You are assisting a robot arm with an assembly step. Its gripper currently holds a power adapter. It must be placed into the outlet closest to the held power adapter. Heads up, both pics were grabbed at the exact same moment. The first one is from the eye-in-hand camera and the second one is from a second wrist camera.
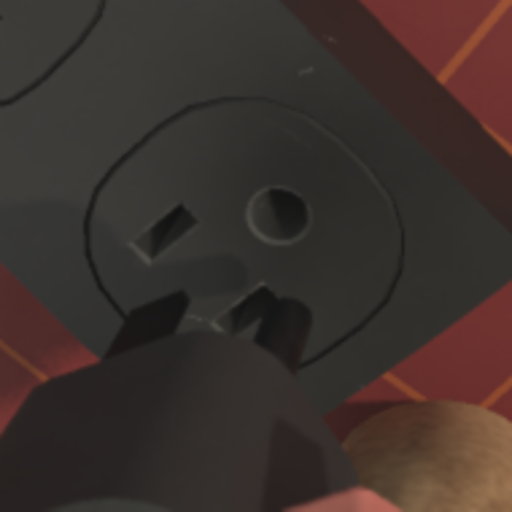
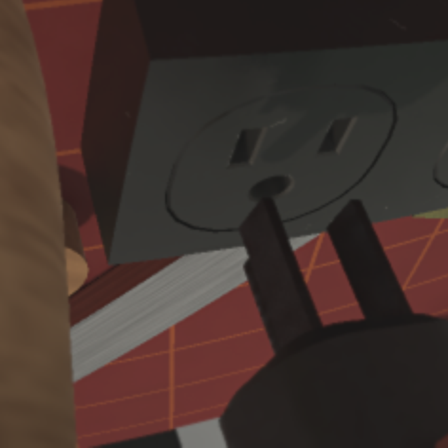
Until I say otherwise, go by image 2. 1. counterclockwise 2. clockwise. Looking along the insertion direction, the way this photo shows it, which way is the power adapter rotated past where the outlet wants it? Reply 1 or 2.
2
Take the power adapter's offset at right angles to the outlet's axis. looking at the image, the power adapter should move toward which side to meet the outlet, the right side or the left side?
the right side
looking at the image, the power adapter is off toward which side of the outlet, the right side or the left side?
the left side
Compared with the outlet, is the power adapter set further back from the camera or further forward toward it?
Further forward
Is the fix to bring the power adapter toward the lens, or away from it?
Away from the lens, 3 mm.
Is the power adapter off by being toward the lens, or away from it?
Toward the lens, 3 mm.
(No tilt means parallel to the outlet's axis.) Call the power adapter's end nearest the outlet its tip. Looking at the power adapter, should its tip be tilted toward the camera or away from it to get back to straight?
toward
